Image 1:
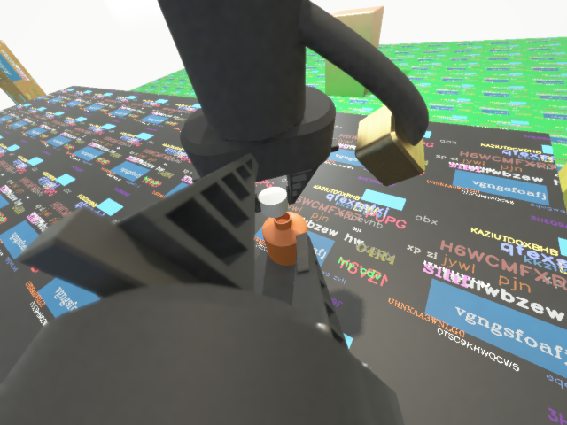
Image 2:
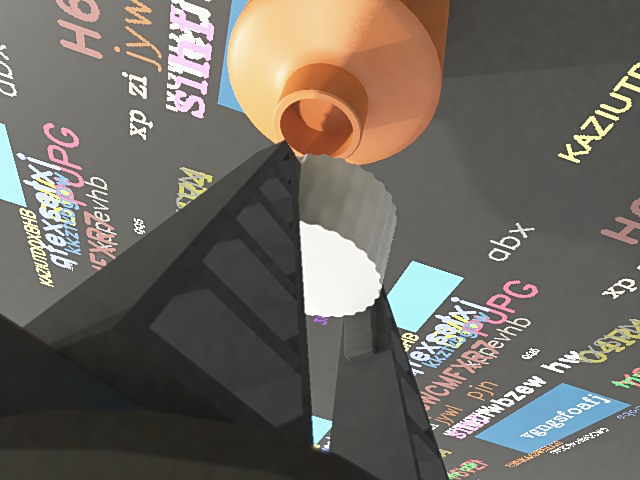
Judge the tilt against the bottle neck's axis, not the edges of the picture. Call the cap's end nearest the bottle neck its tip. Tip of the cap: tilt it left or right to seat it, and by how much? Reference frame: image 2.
Left by 3°
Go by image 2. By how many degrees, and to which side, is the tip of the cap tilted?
3° to the right
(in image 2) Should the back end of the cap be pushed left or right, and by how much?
Right, 3°
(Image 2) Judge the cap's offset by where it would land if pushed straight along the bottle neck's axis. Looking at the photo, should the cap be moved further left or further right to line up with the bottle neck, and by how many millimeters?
Further left, 7 mm
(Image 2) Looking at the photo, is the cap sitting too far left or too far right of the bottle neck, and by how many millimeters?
Too far right, 7 mm
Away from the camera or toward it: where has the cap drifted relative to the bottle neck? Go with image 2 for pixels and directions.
Away from it
